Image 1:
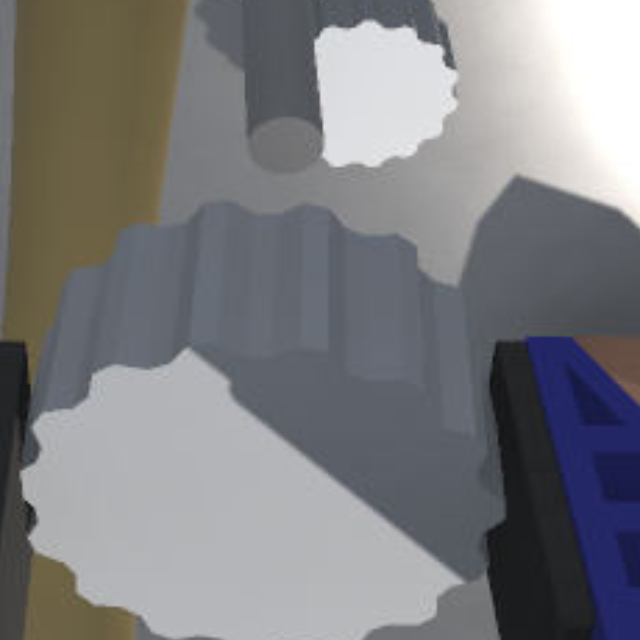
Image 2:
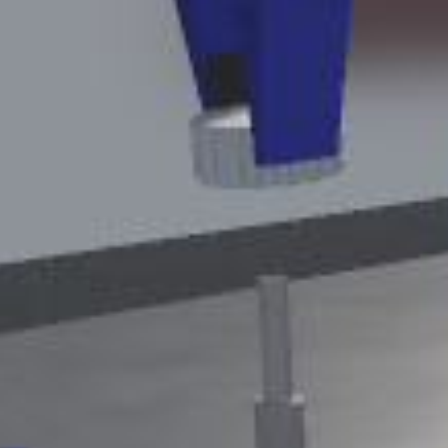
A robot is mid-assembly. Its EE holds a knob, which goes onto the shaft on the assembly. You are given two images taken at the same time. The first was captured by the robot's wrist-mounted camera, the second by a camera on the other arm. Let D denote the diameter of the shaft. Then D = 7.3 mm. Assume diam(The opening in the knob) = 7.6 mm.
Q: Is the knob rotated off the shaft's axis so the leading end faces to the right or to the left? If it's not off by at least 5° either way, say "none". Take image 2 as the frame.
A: none

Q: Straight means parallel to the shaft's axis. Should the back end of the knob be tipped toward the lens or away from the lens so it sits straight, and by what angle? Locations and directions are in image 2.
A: Away from the lens, 5°

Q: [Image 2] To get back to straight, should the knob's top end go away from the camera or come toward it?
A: Away

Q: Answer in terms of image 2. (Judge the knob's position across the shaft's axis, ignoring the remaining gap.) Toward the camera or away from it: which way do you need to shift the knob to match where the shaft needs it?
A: Away

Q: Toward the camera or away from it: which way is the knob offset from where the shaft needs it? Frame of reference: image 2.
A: Toward

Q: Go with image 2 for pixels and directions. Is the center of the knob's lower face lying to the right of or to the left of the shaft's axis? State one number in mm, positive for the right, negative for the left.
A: 0.8

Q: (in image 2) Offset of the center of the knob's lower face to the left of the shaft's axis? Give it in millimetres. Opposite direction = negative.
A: -0.8
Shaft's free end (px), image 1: (286, 146)
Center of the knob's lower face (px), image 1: (264, 365)
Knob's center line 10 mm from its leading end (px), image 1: (258, 468)
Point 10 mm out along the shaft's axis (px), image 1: (291, 222)
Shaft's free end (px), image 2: (272, 278)
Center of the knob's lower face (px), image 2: (269, 172)
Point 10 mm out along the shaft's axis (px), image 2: (270, 236)
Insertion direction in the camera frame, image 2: [0.05, 0.99, 0.13]
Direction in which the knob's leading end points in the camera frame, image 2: [0.08, 0.97, 0.22]
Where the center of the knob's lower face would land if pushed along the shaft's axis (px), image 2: (275, 280)
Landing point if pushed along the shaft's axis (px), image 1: (253, 145)

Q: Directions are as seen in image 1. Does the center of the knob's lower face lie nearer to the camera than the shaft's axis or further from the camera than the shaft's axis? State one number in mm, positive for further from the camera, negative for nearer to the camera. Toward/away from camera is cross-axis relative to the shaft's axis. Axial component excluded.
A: -0.3

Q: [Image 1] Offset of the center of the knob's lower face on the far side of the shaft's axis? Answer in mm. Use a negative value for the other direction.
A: -0.3
